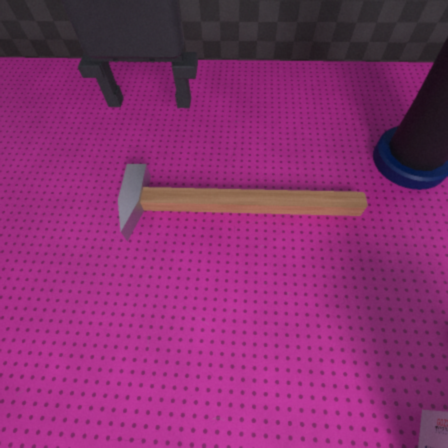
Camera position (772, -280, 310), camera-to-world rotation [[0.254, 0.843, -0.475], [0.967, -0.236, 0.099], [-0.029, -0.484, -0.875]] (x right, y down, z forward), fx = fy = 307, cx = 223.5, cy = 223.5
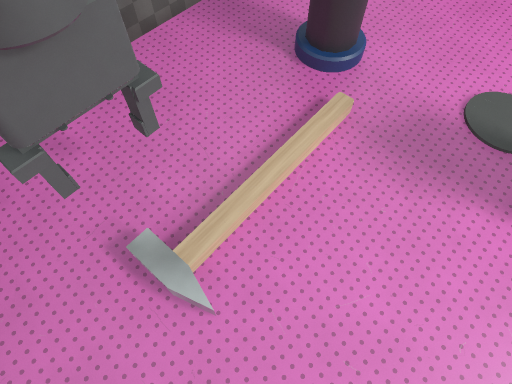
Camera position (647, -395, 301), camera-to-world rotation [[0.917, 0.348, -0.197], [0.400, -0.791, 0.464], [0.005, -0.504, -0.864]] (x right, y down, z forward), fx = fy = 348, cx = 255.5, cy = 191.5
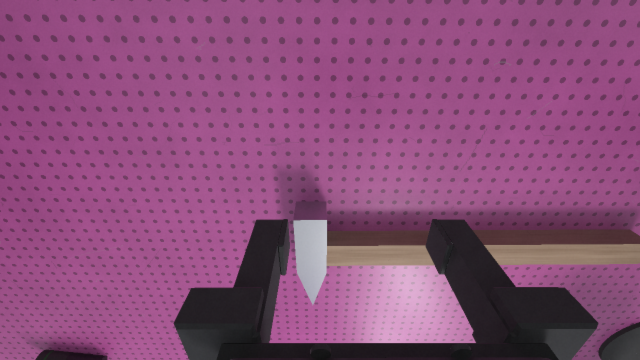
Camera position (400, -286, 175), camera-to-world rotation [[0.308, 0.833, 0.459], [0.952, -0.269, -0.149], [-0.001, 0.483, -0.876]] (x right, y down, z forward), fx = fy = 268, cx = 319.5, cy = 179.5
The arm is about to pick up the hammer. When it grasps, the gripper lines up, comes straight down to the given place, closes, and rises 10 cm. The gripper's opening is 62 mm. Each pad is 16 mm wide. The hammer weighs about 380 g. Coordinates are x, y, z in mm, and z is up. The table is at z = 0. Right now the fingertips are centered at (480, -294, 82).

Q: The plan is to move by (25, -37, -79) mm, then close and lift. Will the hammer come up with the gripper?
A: Yes.
